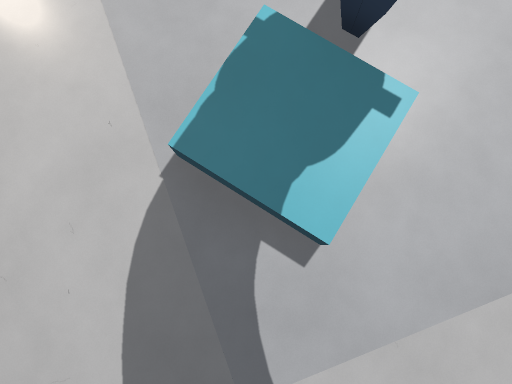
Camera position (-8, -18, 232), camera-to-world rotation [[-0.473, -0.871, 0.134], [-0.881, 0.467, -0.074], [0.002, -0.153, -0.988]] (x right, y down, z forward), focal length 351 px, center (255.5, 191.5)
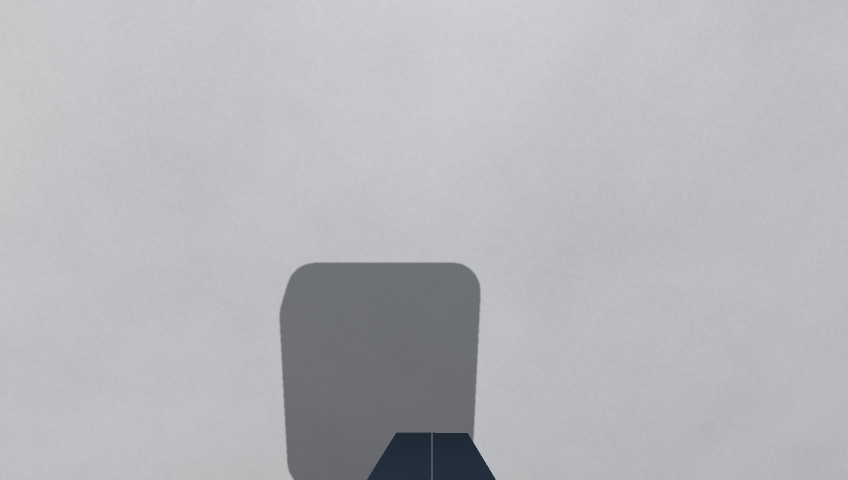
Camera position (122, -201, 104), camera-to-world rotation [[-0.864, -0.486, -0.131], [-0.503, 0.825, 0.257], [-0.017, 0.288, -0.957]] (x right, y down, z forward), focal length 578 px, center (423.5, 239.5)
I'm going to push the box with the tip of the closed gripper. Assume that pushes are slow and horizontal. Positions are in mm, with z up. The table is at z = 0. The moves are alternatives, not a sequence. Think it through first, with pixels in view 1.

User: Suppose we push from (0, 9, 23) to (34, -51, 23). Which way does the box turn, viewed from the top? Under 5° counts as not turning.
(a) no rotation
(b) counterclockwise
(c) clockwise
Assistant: Center of mass: (292, 125)
Path: (208, 256) to (270, 159)
The line of the push goes through the center of mass.
That leaves almost no lever to turn it.
Answer: a

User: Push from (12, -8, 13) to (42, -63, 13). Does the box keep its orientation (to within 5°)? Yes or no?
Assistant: Center of mass: (292, 125)
Path: (225, 226) to (280, 144)
The line of the push goes through the center of mass.
That leaves almost no lever to turn it.
Answer: Yes
